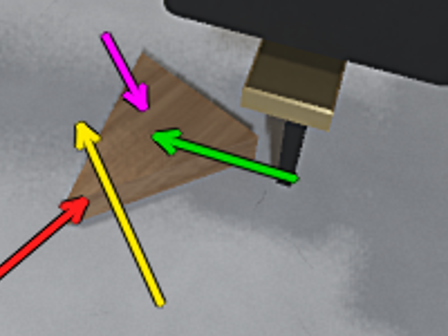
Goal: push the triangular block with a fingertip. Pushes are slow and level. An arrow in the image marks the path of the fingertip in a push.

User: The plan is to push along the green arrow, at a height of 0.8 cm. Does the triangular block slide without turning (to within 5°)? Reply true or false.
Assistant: false
